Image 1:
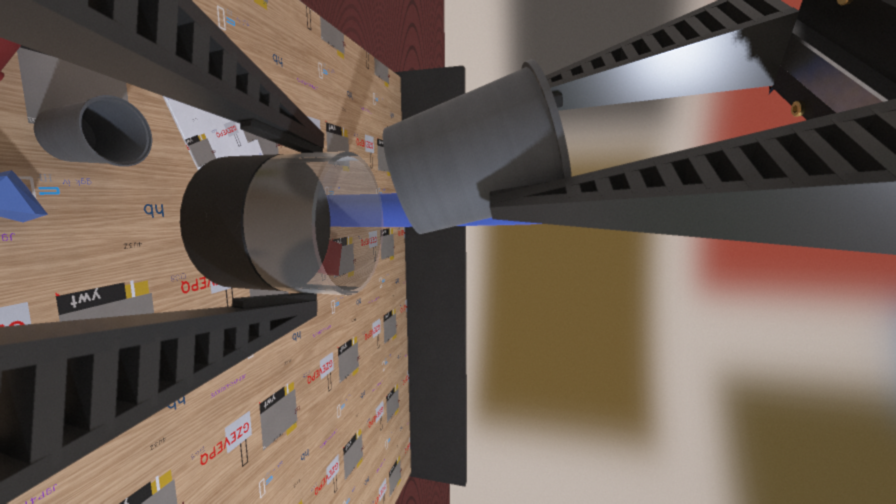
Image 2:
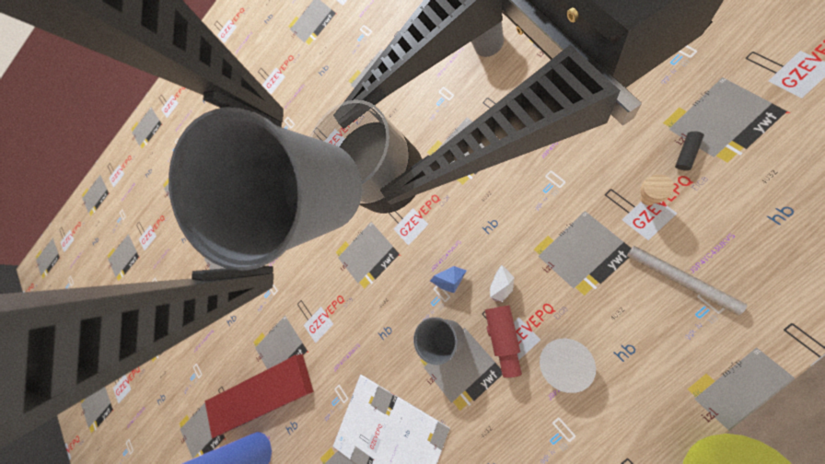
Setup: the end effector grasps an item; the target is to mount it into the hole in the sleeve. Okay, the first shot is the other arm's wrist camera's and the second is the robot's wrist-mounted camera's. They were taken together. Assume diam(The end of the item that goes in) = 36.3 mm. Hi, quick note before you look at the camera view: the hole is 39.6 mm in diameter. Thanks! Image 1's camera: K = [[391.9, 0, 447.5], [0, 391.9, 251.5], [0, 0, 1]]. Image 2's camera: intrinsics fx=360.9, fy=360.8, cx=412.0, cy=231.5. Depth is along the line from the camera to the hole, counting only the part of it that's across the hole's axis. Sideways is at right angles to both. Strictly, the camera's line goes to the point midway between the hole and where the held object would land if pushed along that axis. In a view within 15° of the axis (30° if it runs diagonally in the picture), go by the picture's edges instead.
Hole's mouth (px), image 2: [345, 145]
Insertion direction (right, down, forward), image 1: [-0.97, -0.03, 0.26]
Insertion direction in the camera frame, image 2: [0.38, 0.18, 0.91]
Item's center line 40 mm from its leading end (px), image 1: [521, 143]
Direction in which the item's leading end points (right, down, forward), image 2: [0.28, -0.14, 0.95]
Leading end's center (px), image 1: [404, 181]
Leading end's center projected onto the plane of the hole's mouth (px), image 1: [378, 182]
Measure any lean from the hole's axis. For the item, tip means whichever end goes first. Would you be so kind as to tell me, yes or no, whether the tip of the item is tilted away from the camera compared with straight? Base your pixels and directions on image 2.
Yes
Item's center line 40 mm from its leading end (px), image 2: [252, 190]
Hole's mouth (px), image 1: [353, 224]
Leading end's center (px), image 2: [321, 187]
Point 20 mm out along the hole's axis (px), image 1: [416, 225]
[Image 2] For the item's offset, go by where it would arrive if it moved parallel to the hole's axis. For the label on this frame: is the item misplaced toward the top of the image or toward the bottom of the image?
Bottom
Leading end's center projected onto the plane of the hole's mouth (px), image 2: [334, 193]
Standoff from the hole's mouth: 9.6 mm
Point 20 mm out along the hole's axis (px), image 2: [317, 124]
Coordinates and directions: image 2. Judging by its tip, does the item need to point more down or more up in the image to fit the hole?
down
